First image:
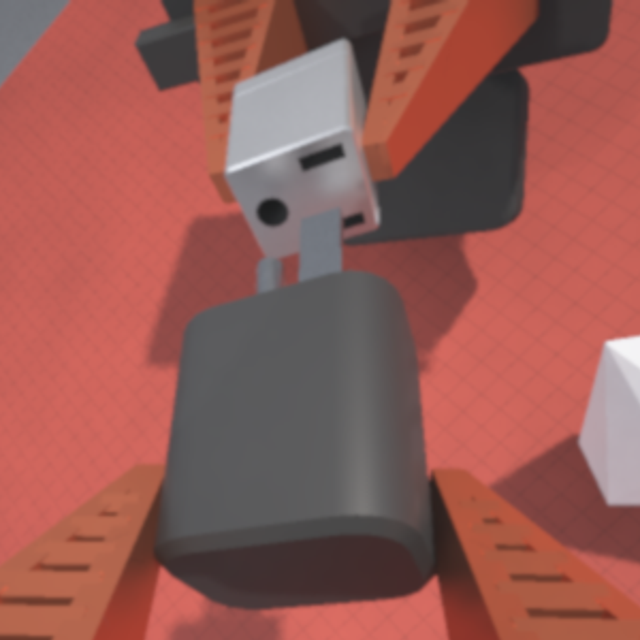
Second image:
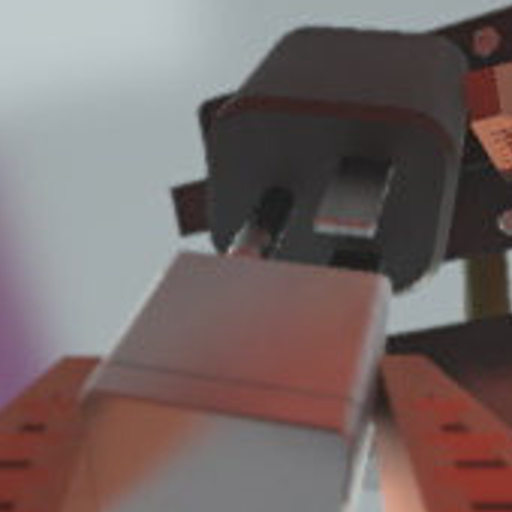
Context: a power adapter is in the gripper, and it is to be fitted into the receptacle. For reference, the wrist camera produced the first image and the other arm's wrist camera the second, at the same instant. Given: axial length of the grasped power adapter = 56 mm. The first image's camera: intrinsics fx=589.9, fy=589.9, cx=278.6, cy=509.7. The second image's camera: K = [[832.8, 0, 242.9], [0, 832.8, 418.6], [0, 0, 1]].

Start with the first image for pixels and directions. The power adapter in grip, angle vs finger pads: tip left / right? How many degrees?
0 degrees
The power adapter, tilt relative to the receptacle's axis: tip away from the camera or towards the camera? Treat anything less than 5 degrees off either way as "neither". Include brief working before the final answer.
If it were straight, the power adapter would be seen about 41° from end-on
It's seen about 41° from end-on
Its back end leans 41 - 41 = 0°
Answer: neither
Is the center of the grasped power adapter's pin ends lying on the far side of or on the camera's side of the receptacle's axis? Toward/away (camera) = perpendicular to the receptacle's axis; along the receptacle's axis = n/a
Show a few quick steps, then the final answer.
The first image: tip at (303, 257), receptacle at (304, 202)
The second image: tip at (293, 276), receptacle at (277, 343)
Let g be the gap along the axis, d the offset away from the first image's camera, and s the offset to the right in the first image
s ≈ 0.0 mm
In the first image it looks 8.0 mm out along the axis: 0.6 g + 0.8 d = 8.0
In the second image it looks -1.2 mm across the axis (right is positive): -0.6 d + 0.8 s = -1.2
Solving: g = 10.7 mm, d = 2.0 mm
Answer: far side
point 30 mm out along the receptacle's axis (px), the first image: (302, 339)
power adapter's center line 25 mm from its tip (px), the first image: (301, 378)
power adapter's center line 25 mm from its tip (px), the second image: (331, 187)
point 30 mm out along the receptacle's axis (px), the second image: (328, 218)
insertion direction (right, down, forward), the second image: [-0.25, 0.61, -0.75]
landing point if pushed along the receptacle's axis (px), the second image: (271, 327)
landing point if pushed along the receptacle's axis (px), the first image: (304, 212)
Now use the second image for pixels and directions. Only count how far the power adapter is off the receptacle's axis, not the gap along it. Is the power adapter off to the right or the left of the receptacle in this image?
The left
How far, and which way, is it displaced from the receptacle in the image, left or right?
1.2 mm left
